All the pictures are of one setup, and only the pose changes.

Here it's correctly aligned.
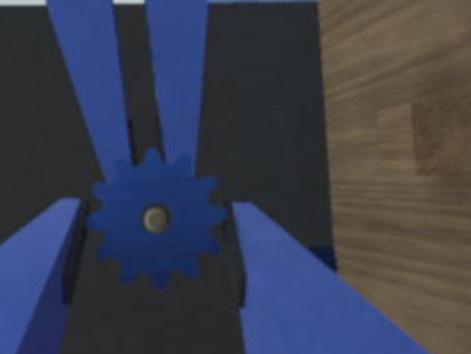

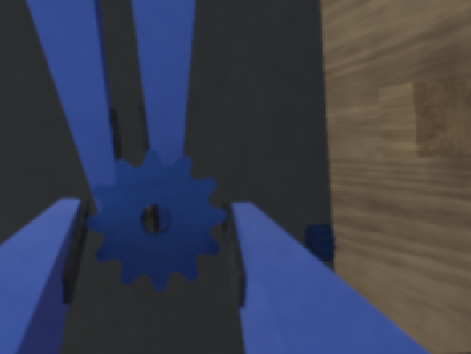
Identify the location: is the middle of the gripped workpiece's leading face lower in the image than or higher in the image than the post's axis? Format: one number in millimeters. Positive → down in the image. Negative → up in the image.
0
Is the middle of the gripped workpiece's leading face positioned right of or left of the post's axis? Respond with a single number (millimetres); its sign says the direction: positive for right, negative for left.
4
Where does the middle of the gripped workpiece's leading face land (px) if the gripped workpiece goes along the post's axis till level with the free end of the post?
(155, 217)
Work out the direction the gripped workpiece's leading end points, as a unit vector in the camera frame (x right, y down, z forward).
[-0.01, 0.08, 1.00]
